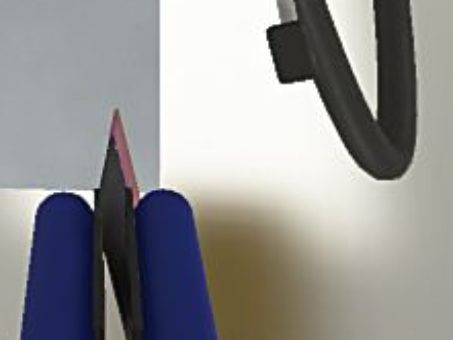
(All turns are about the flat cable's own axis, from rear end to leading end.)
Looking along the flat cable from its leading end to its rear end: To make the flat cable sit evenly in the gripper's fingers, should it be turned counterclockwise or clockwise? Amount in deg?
counterclockwise, 12°
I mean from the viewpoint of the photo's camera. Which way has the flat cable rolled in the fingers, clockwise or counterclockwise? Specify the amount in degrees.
counterclockwise, 12°
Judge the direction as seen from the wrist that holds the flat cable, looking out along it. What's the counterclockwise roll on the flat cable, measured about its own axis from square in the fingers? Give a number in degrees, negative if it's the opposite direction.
12
